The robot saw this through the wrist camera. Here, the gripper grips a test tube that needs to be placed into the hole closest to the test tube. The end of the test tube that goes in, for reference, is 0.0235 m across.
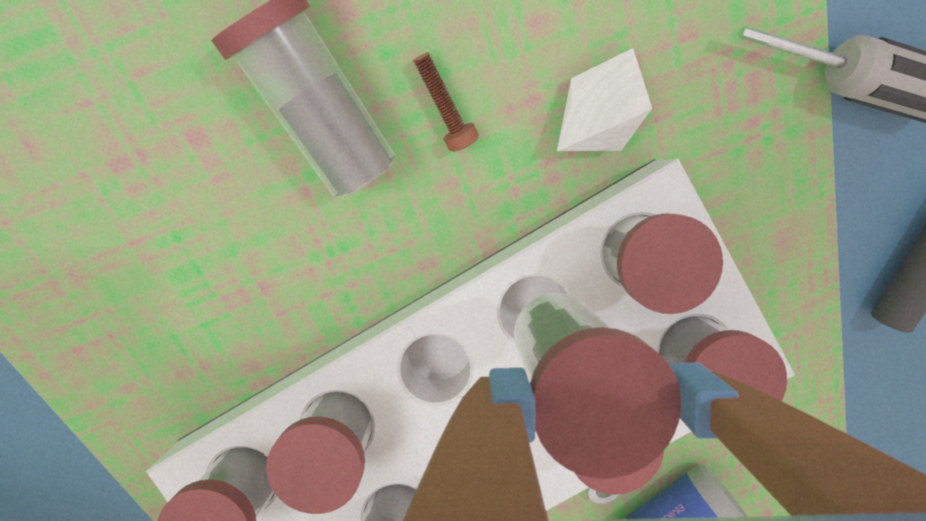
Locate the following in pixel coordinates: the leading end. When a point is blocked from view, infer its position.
[555, 333]

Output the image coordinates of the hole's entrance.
[535, 311]

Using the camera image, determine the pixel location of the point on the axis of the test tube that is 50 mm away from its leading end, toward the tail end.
[601, 399]

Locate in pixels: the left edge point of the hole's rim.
[500, 311]

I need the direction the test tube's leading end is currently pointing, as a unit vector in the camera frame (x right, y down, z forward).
[-0.02, -0.13, 0.99]

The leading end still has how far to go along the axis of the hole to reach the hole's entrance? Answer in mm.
Unclear from nearly end-on: probably 16 to 37 mm. A side view would settle it.

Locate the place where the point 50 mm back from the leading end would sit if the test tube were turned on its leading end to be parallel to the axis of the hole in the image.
[593, 400]

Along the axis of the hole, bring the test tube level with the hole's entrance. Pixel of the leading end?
[540, 308]

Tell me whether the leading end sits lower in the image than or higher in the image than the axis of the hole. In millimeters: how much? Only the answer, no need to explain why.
higher, 1.2 mm

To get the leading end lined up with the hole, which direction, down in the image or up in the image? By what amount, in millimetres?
down, 1.2 mm

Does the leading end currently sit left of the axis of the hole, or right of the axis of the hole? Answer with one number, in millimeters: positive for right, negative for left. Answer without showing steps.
1.6

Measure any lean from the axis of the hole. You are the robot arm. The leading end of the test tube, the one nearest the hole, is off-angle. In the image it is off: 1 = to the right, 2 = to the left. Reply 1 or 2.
2

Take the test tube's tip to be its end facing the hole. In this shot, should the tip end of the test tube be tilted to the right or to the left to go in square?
It should be tilted to the right.
